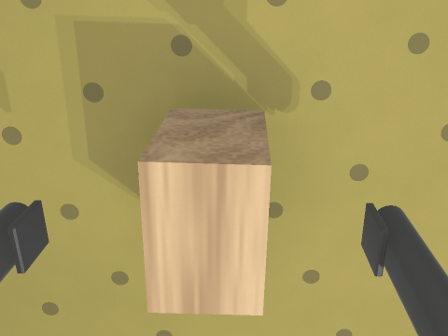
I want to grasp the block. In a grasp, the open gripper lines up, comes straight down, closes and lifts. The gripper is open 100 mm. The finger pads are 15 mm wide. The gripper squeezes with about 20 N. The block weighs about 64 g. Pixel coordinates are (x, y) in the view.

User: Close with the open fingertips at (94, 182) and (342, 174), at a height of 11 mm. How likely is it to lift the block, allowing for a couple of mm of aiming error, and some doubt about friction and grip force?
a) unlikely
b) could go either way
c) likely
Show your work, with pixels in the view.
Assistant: Way in: clear.
The fingers overlap it by 41 mm from their tips.
Width at the pads: 38 mm
Once gripped, the pads press on it head-on.
Weight: about 64 g
Center of mass: (212, 200), 1 mm horizontally from the middle of where it's gripped
The pads can hold that.
Answer: c
